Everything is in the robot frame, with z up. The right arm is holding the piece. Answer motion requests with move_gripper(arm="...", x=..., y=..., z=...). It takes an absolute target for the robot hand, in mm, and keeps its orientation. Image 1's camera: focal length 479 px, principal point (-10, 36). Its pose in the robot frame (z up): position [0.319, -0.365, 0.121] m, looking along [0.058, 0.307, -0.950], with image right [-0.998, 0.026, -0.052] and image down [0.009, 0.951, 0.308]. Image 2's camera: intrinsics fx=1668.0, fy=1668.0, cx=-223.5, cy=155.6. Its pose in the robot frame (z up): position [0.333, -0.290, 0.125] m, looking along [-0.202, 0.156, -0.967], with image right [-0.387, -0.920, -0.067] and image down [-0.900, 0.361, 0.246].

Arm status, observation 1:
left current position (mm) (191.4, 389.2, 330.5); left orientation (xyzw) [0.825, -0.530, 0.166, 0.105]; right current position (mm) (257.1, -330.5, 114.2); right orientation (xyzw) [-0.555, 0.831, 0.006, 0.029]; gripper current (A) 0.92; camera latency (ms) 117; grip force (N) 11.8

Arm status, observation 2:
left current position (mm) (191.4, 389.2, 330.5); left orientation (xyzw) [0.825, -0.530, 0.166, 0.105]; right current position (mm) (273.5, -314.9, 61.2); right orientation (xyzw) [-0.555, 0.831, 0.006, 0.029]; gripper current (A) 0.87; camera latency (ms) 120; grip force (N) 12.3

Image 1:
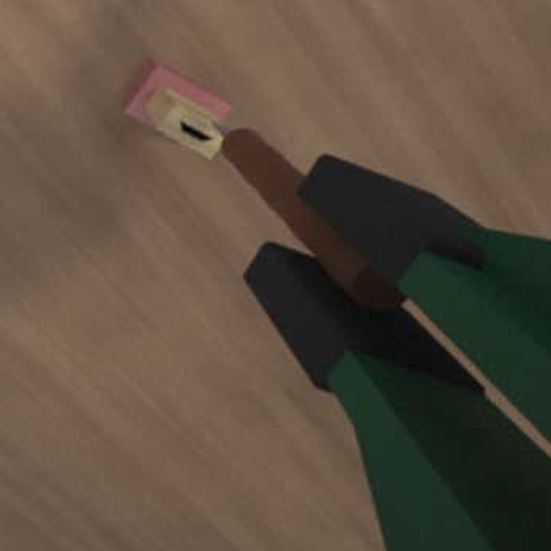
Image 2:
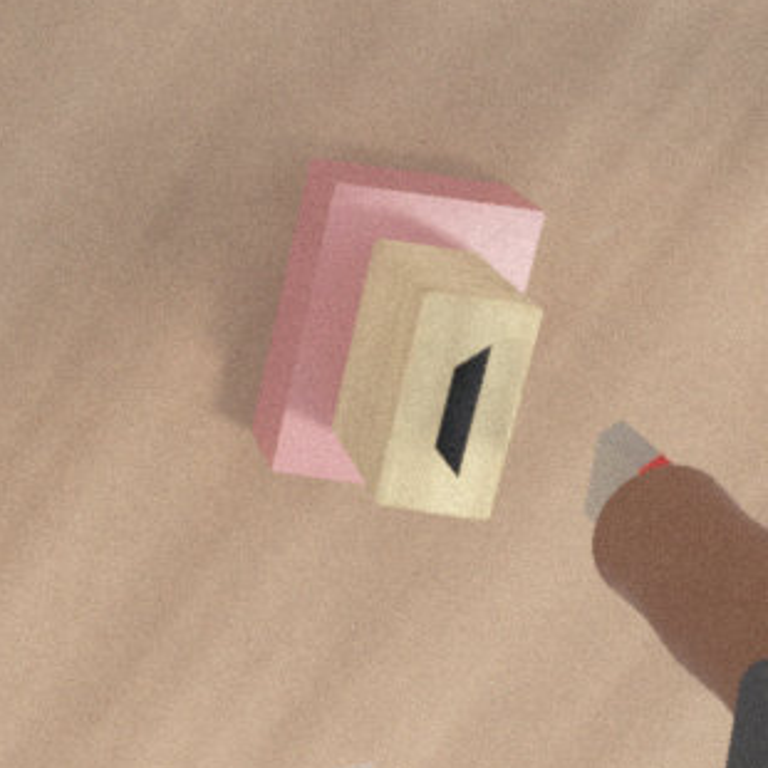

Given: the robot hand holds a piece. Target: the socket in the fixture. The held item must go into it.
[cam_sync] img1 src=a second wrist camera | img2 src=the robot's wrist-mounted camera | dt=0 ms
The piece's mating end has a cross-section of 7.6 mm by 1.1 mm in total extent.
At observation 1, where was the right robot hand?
(257.1, -330.5, 114.2)
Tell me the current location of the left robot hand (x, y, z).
(191.4, 389.2, 330.5)
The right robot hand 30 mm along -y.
move_gripper(arm="right", x=273.5, y=-344.9, z=61.2)
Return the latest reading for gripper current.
0.87 A
